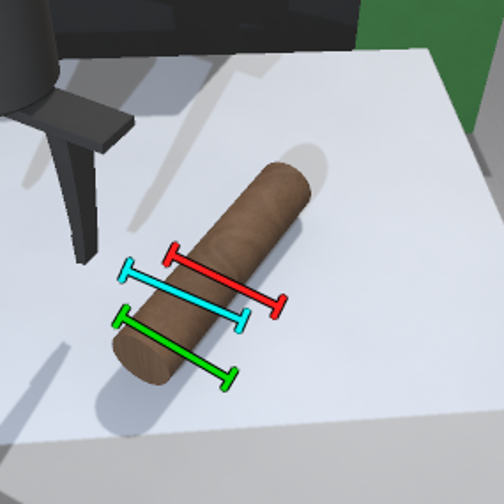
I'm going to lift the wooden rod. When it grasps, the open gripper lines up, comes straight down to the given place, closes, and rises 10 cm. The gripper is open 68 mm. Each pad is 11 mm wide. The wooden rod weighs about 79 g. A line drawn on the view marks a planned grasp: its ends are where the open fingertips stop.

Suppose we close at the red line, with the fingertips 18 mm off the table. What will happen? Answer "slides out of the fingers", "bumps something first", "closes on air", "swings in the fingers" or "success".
success
